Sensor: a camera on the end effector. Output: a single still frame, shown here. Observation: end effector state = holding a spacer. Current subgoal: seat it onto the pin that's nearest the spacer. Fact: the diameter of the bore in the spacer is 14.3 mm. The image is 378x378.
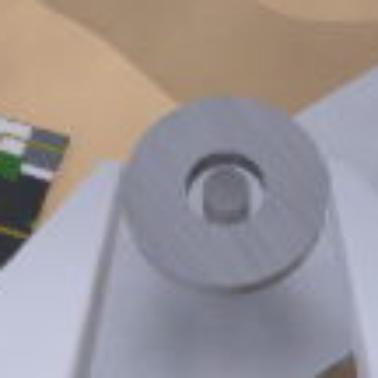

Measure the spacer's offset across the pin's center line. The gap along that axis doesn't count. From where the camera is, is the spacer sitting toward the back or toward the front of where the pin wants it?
front

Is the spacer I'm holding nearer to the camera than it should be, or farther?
It's nearer than it should be.

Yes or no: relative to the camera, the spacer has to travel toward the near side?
No
